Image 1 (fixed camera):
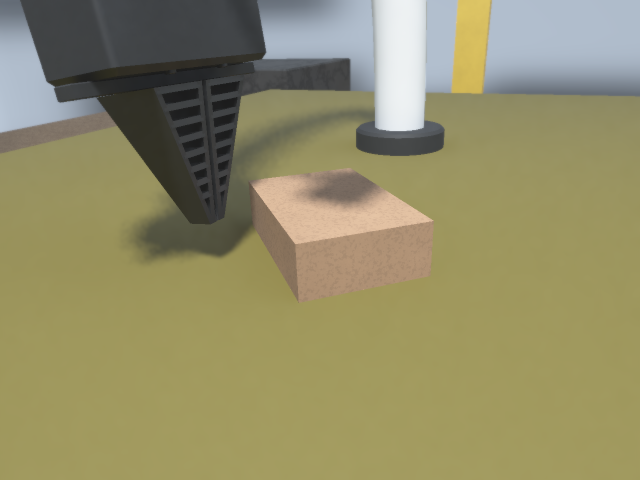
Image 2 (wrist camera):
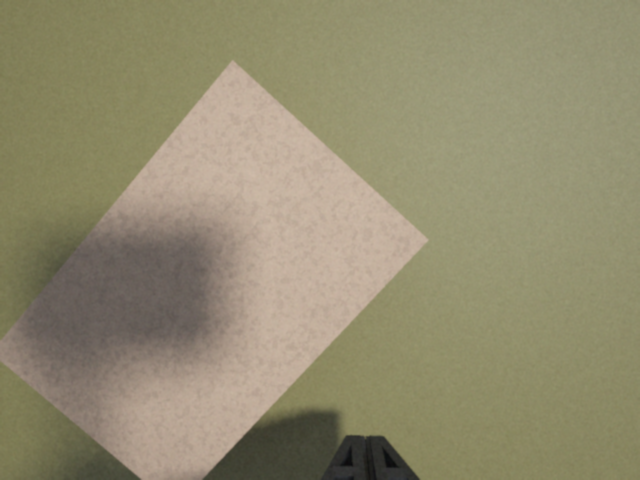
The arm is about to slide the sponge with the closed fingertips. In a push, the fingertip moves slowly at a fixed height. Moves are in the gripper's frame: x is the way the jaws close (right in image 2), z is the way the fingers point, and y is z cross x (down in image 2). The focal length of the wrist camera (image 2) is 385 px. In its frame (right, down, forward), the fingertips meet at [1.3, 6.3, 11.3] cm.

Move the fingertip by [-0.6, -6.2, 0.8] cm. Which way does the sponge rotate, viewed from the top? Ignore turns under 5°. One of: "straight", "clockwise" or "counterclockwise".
counterclockwise
